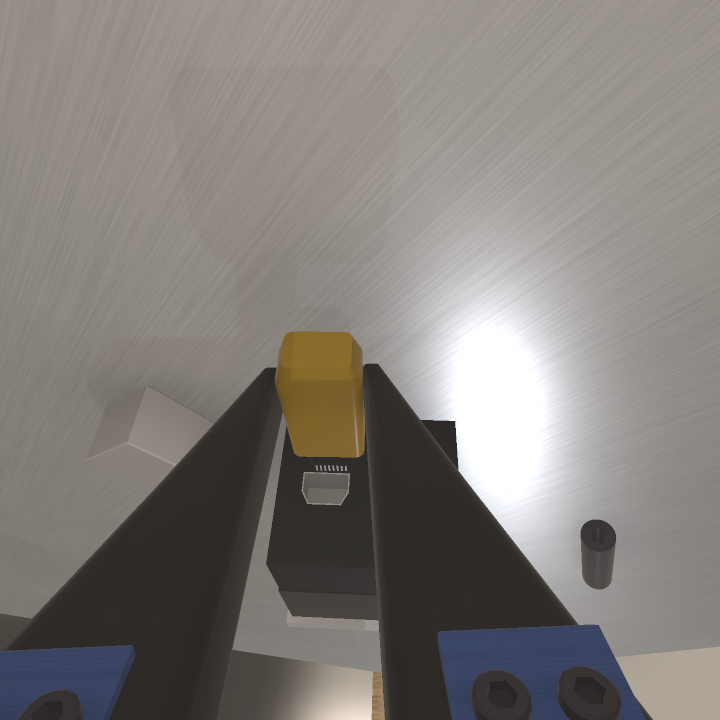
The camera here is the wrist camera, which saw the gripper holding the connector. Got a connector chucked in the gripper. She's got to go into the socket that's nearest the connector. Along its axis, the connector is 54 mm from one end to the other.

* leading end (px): (332, 456)
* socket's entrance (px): (325, 488)
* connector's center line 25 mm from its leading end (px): (326, 414)
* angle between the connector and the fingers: 61°
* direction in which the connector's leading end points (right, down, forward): [0.03, 0.60, 0.80]
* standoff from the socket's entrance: 19 mm
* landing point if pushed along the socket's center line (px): (336, 481)
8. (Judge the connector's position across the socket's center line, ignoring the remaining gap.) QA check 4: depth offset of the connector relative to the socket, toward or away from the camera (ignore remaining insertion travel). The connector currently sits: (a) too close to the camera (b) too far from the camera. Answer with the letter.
b
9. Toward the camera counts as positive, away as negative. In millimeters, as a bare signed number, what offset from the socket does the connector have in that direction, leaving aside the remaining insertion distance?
-2
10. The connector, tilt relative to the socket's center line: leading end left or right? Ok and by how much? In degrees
0°
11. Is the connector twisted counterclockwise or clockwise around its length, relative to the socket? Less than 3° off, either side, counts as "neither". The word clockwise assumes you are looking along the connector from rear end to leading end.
neither
